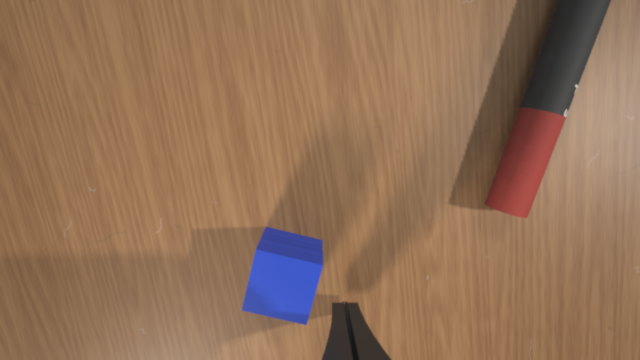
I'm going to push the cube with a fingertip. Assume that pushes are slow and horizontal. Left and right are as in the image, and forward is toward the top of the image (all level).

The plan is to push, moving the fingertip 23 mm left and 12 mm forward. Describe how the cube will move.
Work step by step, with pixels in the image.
The push goes from (344, 310) to (291, 285).
In the image, it goes mostly left.
The center of mass is at (284, 272). Projected to the push's height, it's at (286, 265).
The push's line passes below the center of mass.
Pushing left, below the center of mass, turns it clockwise.
Answer: It slides, and turns clockwise by about 20° (seen from above).
